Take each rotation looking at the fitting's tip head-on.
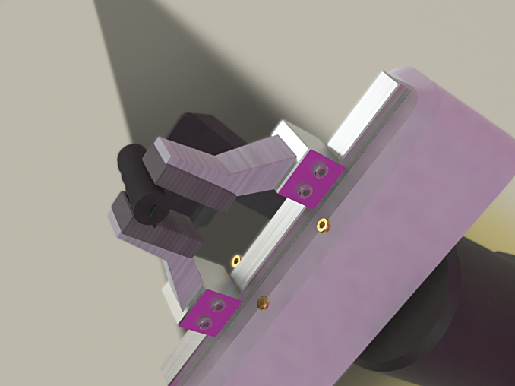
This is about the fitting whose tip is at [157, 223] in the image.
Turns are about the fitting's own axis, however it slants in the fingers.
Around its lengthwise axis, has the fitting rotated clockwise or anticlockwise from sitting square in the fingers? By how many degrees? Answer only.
9 degrees anticlockwise
